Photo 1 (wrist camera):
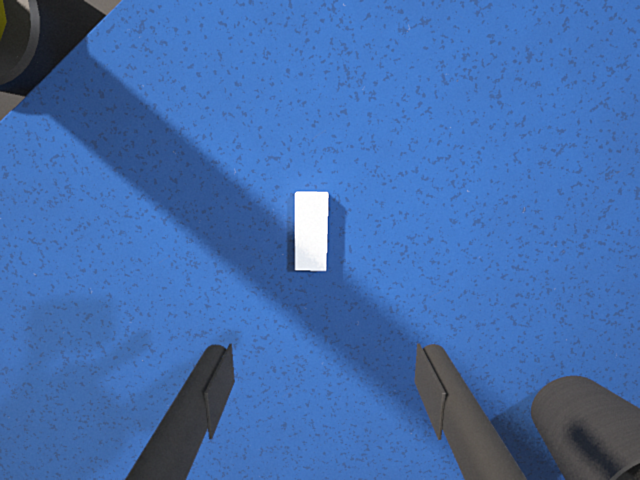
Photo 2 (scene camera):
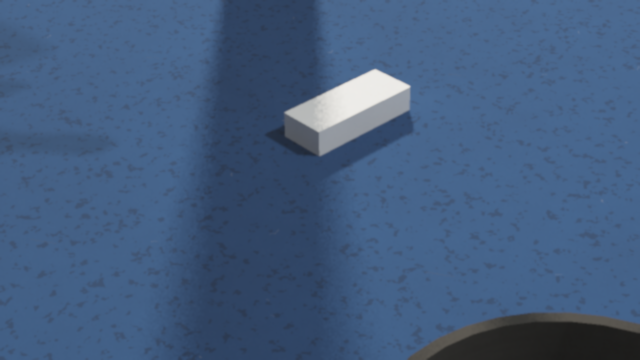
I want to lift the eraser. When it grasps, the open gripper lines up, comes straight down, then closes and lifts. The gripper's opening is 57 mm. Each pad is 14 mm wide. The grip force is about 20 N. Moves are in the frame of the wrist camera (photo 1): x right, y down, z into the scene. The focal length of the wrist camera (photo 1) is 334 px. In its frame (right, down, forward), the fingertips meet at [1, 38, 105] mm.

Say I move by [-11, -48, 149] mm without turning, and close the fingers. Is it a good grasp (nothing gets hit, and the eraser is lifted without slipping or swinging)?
Yes
